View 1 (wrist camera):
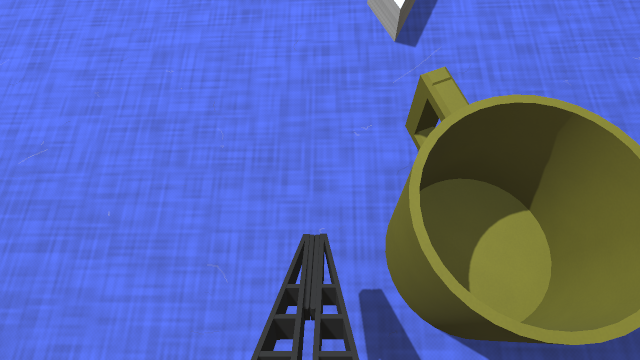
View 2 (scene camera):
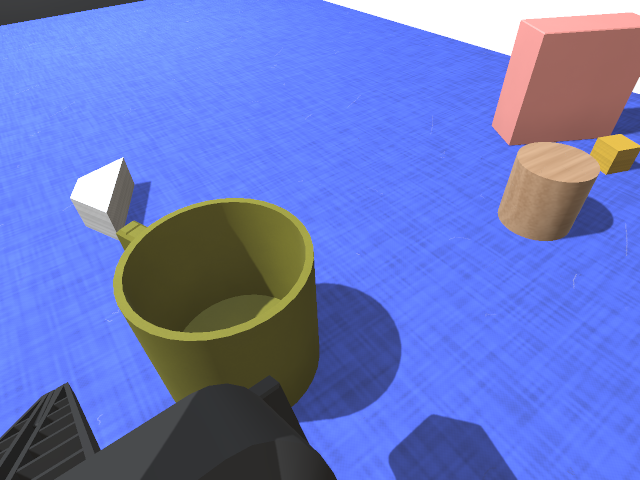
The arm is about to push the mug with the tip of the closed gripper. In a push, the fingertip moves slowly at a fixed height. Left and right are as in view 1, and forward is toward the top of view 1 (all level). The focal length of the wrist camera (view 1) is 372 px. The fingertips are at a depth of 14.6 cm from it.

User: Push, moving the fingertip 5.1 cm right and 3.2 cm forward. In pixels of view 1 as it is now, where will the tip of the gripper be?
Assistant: [436, 163]

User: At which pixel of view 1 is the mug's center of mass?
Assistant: [483, 224]

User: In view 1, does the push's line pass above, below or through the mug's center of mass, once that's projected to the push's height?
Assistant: Above it

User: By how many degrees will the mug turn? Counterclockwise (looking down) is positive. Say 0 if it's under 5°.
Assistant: -10
